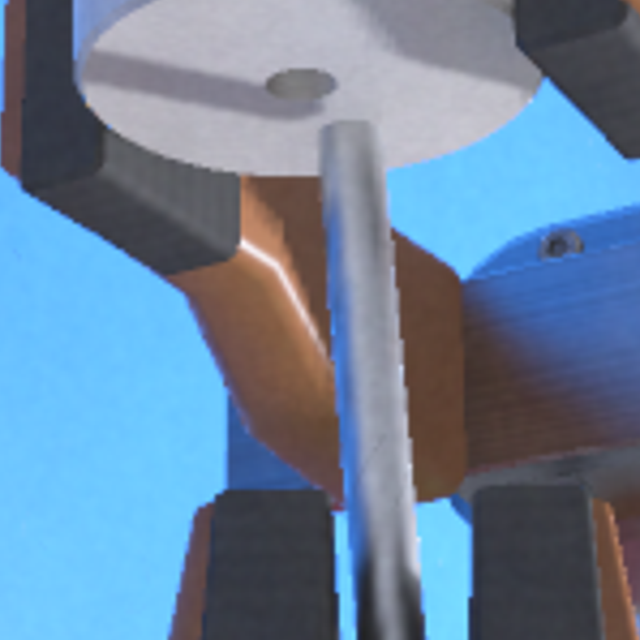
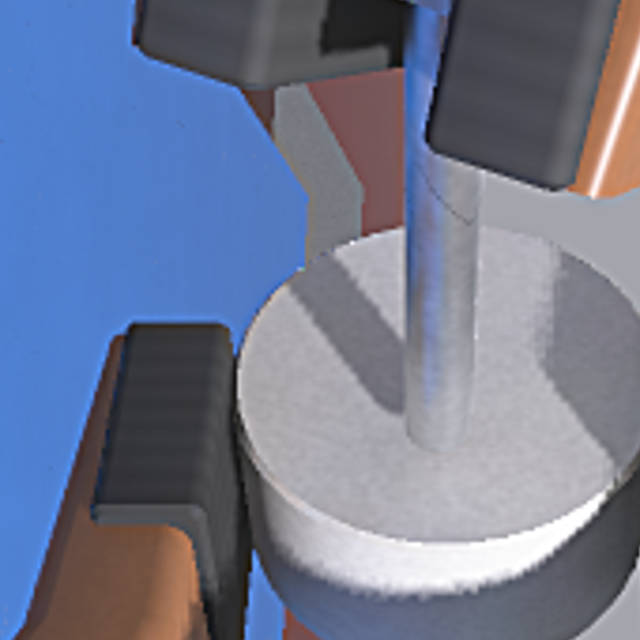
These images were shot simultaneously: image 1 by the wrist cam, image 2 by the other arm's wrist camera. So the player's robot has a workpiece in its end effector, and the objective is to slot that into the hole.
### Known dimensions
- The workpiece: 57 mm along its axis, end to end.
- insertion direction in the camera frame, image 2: [0.00, 0.65, 0.76]
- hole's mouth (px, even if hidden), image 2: [439, 367]
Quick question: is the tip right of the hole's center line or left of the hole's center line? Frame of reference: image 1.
right
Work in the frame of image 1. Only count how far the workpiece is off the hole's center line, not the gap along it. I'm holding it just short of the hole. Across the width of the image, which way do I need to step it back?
To the left.
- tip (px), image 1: [349, 133]
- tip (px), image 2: [437, 425]
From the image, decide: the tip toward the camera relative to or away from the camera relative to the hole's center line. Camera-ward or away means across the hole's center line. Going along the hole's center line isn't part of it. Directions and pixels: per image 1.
away
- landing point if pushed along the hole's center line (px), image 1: [348, 119]
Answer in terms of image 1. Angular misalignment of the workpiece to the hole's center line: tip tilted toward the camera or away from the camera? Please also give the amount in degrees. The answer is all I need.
toward, 1°
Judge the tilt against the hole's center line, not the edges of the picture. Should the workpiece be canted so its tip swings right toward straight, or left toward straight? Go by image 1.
Right
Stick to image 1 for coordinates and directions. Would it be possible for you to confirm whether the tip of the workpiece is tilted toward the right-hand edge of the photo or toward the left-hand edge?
It is tilted toward the left-hand edge.
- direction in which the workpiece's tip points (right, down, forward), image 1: [-0.08, -0.98, 0.18]
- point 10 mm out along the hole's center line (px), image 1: [306, 227]
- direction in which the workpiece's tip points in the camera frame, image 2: [-0.03, 0.62, 0.79]
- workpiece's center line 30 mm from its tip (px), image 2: [445, 103]
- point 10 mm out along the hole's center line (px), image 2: [437, 270]
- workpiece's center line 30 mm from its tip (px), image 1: [384, 560]
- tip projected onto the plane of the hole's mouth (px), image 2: [437, 435]
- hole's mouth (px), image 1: [301, 84]
